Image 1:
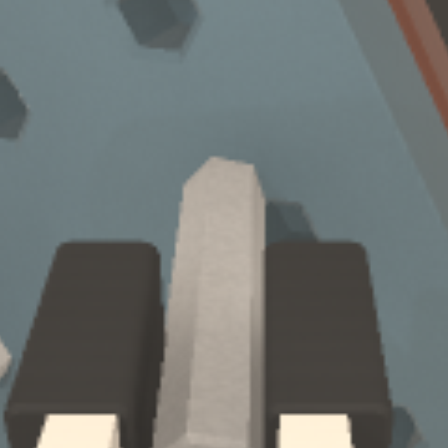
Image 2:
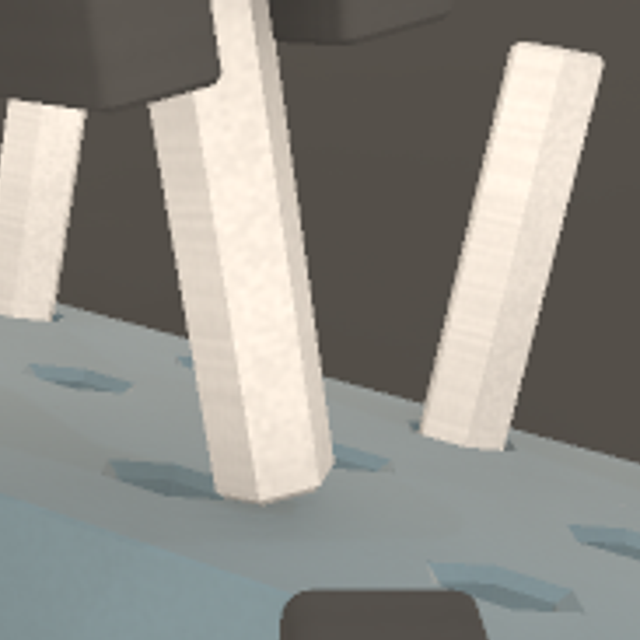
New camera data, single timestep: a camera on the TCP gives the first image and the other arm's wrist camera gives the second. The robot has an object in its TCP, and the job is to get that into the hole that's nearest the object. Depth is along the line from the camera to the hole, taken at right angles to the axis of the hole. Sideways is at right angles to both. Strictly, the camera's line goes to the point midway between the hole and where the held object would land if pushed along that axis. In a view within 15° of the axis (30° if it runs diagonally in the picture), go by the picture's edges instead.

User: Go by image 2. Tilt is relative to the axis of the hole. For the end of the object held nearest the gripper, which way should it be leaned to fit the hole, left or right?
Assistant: right
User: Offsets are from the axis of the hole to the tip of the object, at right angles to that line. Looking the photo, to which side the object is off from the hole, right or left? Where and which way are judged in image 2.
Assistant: Right
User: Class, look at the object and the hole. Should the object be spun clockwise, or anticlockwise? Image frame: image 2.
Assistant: anticlockwise
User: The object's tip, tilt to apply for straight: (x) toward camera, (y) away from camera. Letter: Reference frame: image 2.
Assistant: x
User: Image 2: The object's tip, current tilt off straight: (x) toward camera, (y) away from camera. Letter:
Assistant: y
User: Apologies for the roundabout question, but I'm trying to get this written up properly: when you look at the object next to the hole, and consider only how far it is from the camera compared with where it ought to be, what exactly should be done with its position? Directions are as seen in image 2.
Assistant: Move it farther from the camera
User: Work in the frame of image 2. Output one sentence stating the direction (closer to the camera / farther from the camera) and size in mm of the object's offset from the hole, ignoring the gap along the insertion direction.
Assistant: The object is 2.5 mm closer to the camera.
